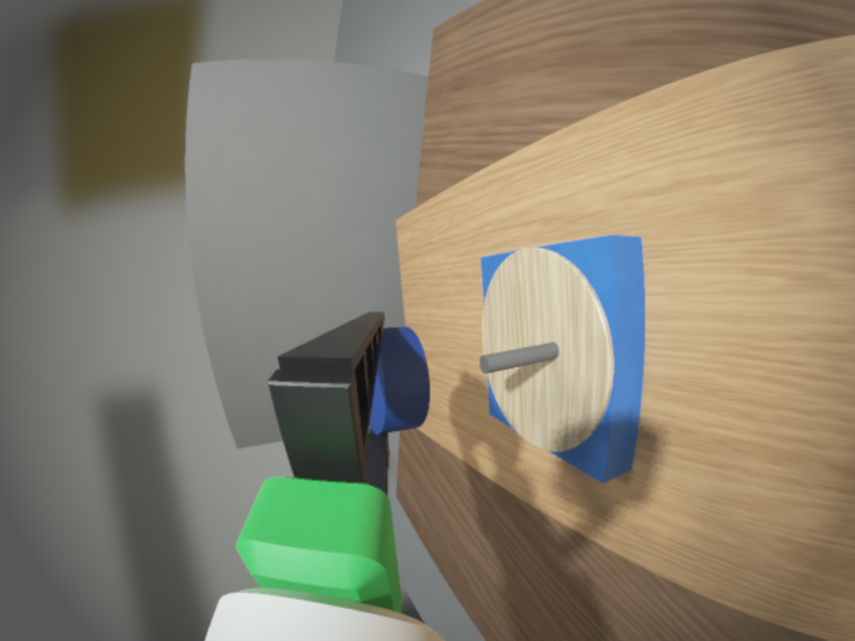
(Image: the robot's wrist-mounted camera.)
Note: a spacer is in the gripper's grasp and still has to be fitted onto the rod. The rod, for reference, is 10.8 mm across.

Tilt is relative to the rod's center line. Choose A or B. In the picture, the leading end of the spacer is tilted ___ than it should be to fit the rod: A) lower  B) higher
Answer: A
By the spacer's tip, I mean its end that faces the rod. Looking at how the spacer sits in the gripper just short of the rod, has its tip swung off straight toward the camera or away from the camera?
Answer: Its tip has swung 6° away from the camera.
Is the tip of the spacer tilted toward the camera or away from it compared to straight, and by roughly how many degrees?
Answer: Away from the camera, 6°
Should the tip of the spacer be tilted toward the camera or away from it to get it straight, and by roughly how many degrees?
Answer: Toward the camera, 6°
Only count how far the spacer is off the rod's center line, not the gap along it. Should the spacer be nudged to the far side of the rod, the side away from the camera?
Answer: No
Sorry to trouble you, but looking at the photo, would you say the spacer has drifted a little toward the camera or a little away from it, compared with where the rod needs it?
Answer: away
